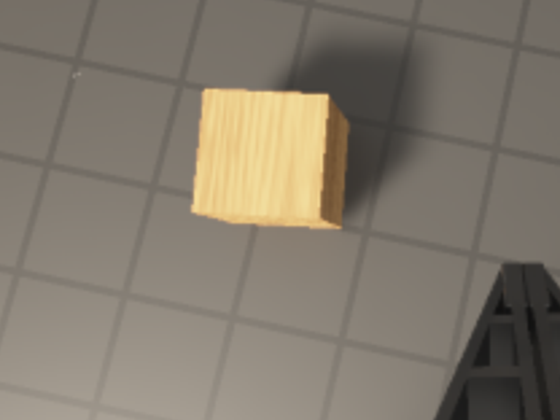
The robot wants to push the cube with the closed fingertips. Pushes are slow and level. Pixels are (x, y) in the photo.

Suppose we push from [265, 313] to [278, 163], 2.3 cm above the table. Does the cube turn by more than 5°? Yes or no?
No
